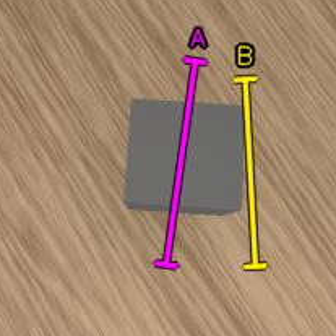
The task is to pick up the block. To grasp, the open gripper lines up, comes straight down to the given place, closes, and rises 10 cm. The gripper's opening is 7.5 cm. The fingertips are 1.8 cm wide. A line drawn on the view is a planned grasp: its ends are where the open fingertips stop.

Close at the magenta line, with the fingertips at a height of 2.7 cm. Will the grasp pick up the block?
Yes.
